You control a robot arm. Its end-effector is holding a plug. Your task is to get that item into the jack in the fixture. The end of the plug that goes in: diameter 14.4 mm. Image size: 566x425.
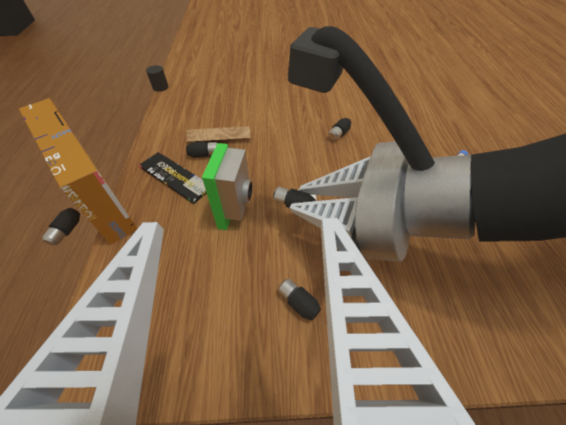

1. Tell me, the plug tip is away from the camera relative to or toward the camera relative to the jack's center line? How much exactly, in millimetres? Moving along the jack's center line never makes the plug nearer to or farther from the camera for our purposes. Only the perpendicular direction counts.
Unclear from this view: probably between 19.0 mm toward and 0.0 mm. I'd look again from closer, or from another side.
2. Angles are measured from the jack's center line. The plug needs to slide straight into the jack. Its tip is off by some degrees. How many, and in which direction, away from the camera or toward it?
9 degrees, away from the camera.
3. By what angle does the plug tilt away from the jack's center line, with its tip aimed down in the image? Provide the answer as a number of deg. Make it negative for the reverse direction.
-10
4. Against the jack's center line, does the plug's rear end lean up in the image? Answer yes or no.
No
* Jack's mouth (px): (250, 191)
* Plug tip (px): (275, 193)
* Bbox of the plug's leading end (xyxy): [272, 188, 277, 198]
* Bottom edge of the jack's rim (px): (249, 199)
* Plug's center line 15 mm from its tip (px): (290, 198)
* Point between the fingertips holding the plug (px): (296, 198)
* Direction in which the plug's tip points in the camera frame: [-0.92, -0.30, 0.23]
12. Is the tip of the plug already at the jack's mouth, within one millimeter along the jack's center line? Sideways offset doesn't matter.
No
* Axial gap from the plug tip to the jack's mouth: 24.2 mm
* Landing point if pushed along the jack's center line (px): (249, 190)
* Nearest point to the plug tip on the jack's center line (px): (275, 194)
